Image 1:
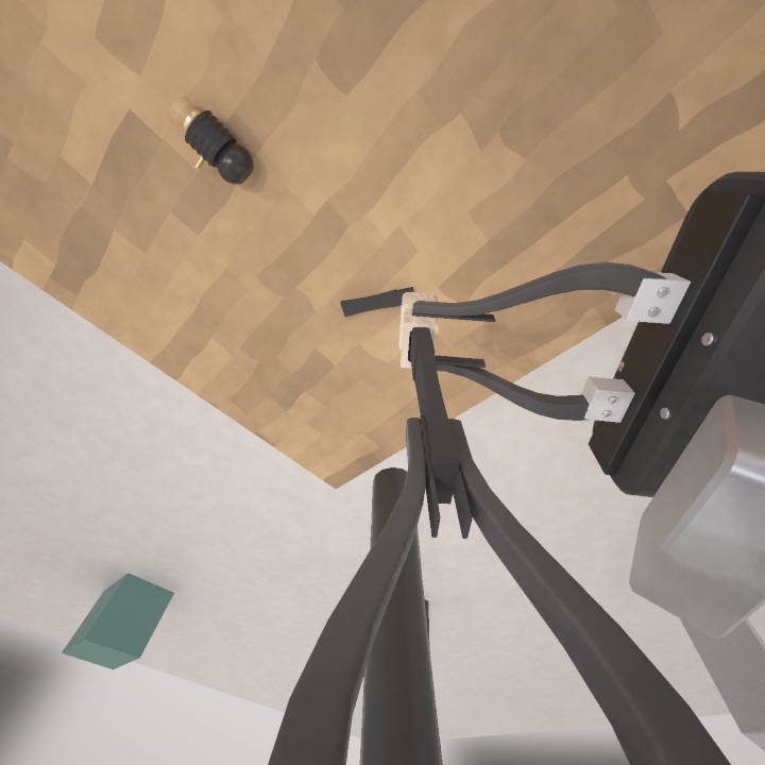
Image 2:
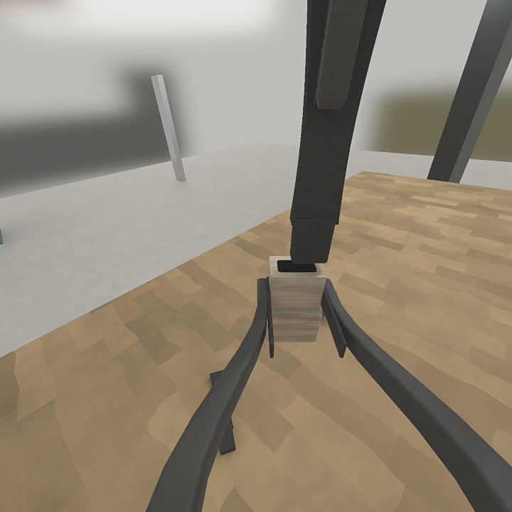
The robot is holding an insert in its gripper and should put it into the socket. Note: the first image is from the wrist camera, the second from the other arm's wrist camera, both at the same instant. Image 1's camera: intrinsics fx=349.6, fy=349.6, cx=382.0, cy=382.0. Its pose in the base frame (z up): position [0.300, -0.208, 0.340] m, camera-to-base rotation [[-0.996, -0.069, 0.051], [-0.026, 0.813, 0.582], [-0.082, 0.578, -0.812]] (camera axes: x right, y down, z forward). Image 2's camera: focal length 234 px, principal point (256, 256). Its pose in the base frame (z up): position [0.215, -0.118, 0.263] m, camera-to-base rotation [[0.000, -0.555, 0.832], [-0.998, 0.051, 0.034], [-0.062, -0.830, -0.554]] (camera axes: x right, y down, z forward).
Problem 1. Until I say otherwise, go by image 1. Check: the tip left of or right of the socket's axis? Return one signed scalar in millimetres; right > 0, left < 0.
0
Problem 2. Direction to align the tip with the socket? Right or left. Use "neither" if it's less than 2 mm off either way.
neither
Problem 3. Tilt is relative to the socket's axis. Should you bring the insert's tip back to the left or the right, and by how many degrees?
The right, 3.9°
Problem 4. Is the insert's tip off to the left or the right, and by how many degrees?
The left, 3.9°
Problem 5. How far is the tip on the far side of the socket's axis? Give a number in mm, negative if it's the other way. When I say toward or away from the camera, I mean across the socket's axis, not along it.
-4
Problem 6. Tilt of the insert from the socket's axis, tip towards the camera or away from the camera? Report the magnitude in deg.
1.7° towards
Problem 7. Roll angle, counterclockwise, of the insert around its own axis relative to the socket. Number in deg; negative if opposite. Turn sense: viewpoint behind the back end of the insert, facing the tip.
-0.1
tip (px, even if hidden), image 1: (419, 341)
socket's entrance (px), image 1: (418, 347)
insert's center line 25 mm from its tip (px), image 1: (424, 372)
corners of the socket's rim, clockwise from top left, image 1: (409, 329), (430, 331), (426, 363), (407, 362)
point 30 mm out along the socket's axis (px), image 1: (419, 383)
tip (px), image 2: (308, 258)
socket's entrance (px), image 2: (296, 265)
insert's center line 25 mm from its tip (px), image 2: (316, 200)
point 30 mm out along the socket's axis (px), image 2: (304, 194)
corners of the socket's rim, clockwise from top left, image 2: (276, 259), (313, 259), (317, 272), (278, 272)
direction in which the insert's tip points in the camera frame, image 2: [0.02, 0.79, 0.61]
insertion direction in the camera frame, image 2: [0.00, 0.83, 0.56]
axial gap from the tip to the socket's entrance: 4 mm
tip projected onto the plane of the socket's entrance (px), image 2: (306, 265)
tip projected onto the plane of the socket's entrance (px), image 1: (419, 338)
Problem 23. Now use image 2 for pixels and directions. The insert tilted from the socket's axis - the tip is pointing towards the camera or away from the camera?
away
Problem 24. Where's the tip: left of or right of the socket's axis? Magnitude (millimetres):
4 mm right
